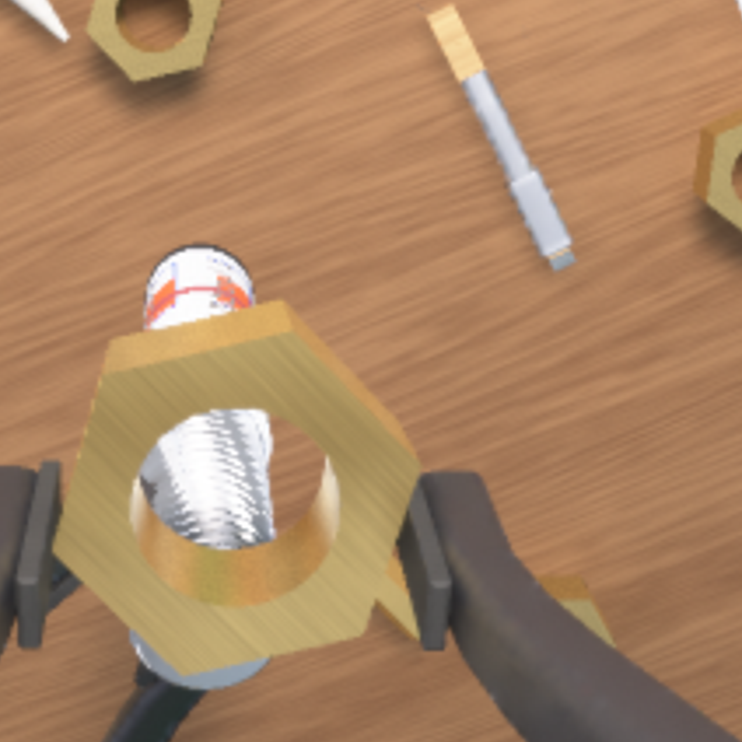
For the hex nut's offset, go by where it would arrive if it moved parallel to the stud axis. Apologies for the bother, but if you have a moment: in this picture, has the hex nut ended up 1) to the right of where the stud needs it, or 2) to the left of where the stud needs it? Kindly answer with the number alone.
1
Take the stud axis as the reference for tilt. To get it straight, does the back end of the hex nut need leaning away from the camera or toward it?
Away from the camera
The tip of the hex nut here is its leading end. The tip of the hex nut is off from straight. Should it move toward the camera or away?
toward
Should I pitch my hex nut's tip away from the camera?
No.
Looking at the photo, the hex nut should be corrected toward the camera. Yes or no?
No
